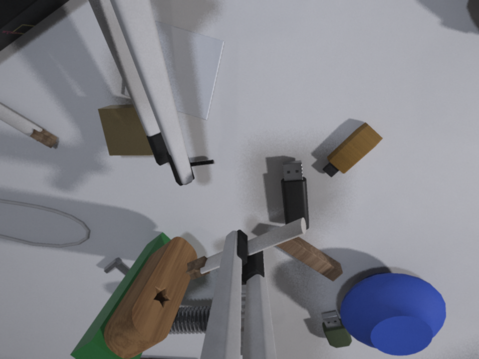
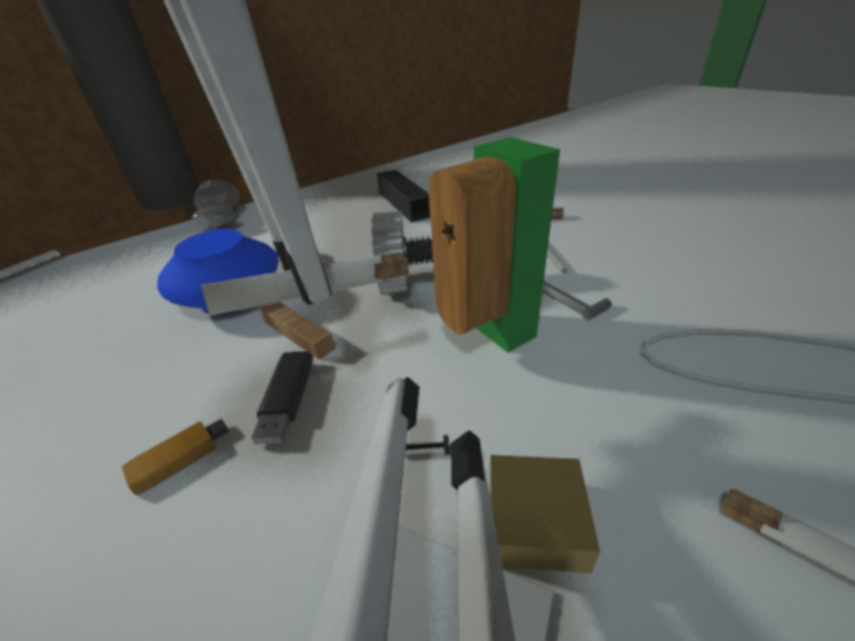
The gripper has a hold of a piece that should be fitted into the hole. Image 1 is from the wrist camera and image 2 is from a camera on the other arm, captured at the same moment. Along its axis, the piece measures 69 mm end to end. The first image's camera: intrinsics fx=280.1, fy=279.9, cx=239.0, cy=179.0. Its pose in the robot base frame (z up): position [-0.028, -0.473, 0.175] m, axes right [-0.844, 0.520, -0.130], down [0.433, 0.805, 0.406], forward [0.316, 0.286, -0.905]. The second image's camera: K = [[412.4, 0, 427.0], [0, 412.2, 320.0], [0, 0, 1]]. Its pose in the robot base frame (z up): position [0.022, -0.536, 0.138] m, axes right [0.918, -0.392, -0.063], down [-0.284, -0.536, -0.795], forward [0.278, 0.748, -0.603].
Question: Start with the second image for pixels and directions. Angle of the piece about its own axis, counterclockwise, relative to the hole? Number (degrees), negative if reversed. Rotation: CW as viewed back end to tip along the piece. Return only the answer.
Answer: 0
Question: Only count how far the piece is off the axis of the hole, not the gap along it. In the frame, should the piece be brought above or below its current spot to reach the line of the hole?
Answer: Above
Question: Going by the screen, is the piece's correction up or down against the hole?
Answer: The correction is up on the screen.
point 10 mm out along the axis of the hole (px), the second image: [427, 241]
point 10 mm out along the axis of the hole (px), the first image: [173, 288]
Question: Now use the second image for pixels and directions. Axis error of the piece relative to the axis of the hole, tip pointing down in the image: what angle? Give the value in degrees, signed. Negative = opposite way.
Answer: 9
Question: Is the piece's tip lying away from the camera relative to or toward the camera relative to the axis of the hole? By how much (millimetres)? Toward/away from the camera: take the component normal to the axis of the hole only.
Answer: away, 4 mm
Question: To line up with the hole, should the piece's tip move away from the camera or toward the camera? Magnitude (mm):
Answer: toward, 4 mm
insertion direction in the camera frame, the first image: [-0.74, 0.57, 0.36]
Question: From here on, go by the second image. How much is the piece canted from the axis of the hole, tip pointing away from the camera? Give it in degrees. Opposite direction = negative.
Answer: -2
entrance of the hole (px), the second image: [448, 233]
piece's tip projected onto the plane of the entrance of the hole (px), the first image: [166, 287]
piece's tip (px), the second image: [404, 264]
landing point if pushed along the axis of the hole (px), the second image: [448, 248]
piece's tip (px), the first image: [190, 271]
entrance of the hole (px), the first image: [161, 296]
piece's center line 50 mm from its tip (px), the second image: [269, 289]
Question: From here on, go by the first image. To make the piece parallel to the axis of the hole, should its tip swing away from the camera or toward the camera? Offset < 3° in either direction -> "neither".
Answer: toward
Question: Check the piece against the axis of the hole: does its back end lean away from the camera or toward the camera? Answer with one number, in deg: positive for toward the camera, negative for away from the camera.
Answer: 4
